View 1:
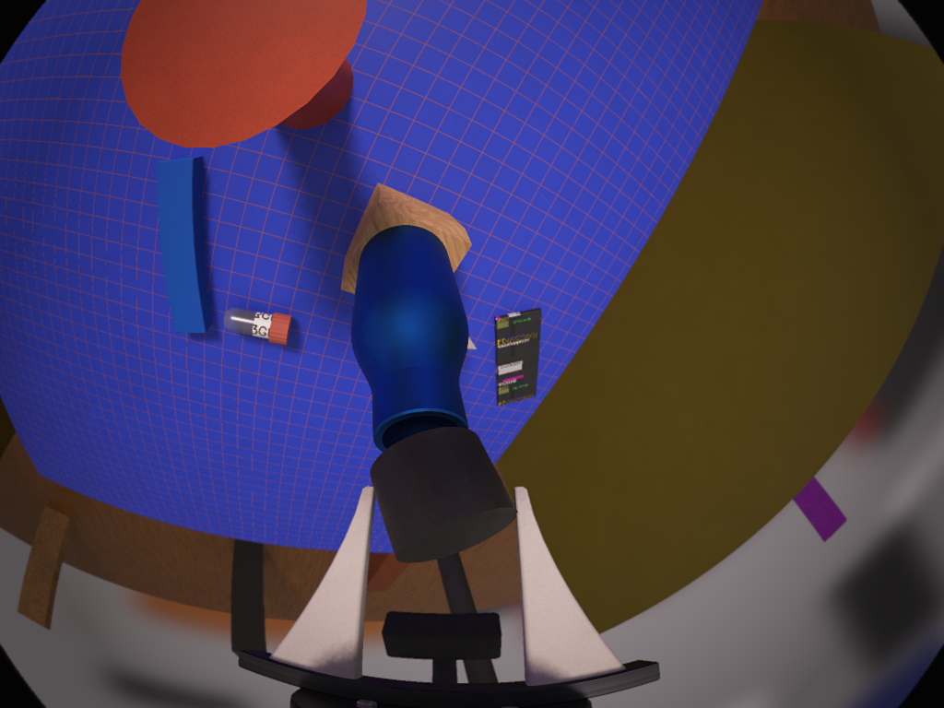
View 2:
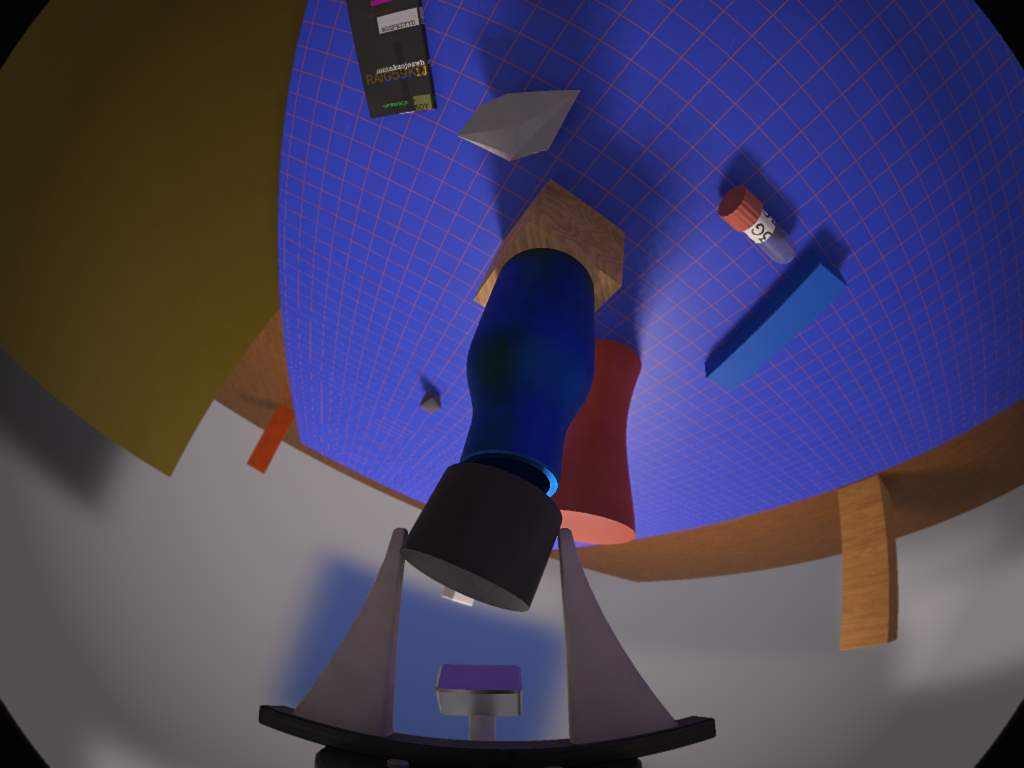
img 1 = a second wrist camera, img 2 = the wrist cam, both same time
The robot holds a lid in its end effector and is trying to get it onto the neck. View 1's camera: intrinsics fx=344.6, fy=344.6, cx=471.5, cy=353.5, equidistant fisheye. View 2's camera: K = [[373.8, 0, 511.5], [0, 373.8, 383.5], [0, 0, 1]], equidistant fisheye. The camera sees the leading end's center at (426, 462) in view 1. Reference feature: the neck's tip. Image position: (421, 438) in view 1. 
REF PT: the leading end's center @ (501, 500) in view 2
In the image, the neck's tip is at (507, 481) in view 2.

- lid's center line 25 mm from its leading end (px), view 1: (453, 528)
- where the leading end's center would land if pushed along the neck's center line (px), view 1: (423, 441)
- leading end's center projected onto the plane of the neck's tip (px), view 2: (506, 477)
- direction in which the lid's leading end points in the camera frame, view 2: [0.37, -0.67, 0.65]
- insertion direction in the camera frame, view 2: [0.17, -0.71, 0.69]
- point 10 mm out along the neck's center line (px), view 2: (502, 508)
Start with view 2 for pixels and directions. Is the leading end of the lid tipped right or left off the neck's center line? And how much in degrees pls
right, 12 deg
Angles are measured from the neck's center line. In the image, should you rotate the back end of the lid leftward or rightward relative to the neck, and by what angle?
Rightward, 12°
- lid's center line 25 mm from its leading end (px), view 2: (467, 572)
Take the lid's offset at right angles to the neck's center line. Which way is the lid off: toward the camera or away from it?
Toward the camera, 1.8 mm.
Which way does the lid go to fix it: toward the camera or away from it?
Away from the camera, 1.8 mm.
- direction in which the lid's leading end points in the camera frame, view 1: [-0.39, -0.66, 0.65]
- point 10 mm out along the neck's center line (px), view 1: (425, 463)
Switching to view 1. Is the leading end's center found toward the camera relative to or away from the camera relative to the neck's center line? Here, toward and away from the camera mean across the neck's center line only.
away
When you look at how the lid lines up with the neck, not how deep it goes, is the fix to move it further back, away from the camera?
No
